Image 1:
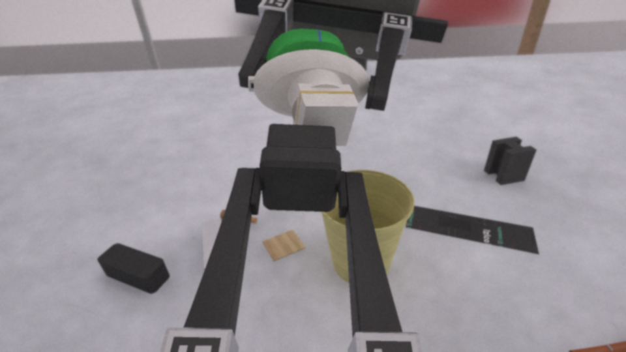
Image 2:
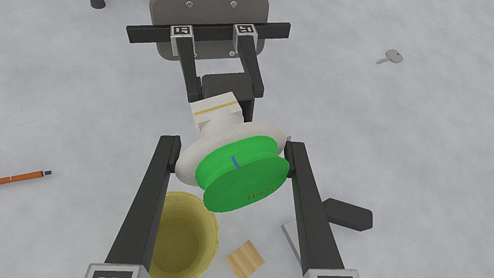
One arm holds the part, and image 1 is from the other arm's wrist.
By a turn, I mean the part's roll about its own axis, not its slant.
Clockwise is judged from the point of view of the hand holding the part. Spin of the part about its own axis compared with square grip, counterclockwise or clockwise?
counterclockwise
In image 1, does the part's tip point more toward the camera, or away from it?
toward
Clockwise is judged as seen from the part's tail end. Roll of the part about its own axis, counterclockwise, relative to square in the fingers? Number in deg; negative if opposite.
+5.0
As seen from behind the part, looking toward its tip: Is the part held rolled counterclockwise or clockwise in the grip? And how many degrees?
counterclockwise, 5.0 deg
